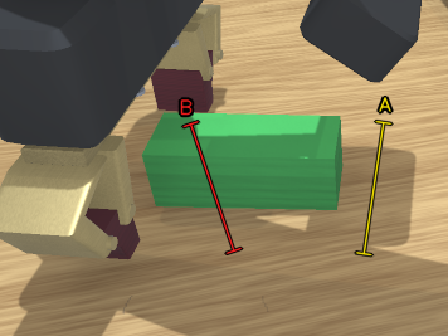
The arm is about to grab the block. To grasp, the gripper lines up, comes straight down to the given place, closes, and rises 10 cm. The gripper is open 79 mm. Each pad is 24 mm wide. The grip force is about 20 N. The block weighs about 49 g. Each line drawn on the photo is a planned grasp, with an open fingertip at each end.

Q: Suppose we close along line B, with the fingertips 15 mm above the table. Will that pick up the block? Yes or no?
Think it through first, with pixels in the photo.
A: Open fingertips: (190, 124) and (233, 250)
Way in: clear.
The fingers overlap it by 12 mm from their tips.
Width at the pads: 32 mm
Once gripped, the pads press on it head-on.
Weight: about 49 g
Center of mass: (249, 160), 19 mm horizontally from the middle of where it's gripped
The pads can hold that.
Answer: Yes
